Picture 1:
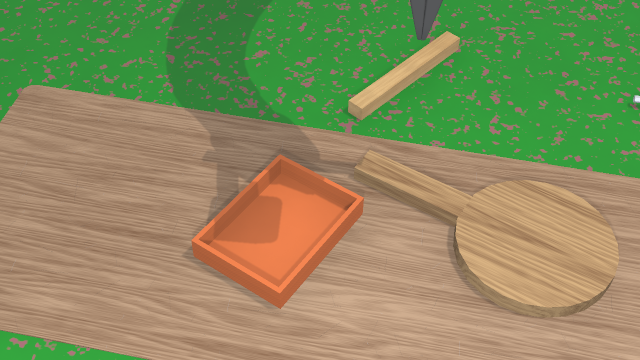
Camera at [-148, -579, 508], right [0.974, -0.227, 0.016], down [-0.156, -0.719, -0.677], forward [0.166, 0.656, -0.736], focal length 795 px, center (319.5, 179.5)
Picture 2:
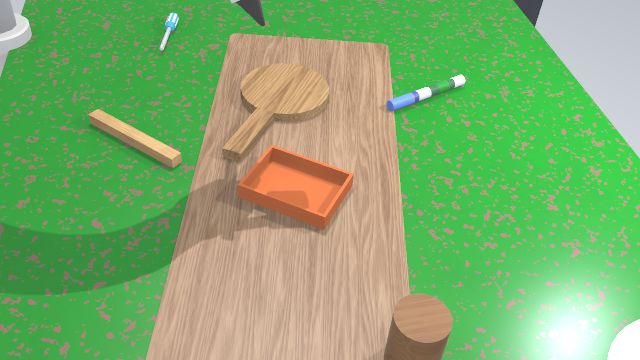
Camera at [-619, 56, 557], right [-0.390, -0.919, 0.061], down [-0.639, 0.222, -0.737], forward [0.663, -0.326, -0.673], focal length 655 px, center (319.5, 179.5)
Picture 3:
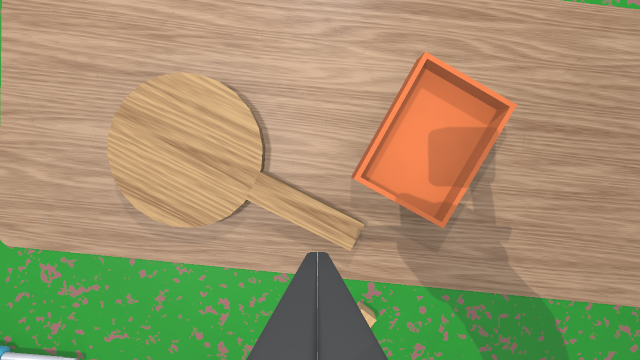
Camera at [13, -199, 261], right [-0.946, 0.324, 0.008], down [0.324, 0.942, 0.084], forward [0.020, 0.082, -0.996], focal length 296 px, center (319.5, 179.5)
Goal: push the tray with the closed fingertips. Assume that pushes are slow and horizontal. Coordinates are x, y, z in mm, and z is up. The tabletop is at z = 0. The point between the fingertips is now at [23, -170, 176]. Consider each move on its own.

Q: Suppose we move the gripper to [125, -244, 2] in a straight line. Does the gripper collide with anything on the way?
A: Yes.

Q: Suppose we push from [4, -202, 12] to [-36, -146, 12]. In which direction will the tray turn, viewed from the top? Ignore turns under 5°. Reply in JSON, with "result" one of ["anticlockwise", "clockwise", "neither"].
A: {"result": "anticlockwise"}

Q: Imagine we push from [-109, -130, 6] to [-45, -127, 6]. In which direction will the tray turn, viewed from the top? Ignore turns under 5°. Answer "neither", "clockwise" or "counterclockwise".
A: clockwise

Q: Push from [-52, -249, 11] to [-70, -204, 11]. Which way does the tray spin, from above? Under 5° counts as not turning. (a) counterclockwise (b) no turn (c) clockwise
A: b

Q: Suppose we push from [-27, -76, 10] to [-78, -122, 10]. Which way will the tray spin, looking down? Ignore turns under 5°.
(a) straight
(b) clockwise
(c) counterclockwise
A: c

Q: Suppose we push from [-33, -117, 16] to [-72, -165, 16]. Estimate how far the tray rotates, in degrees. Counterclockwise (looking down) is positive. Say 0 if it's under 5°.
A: 0
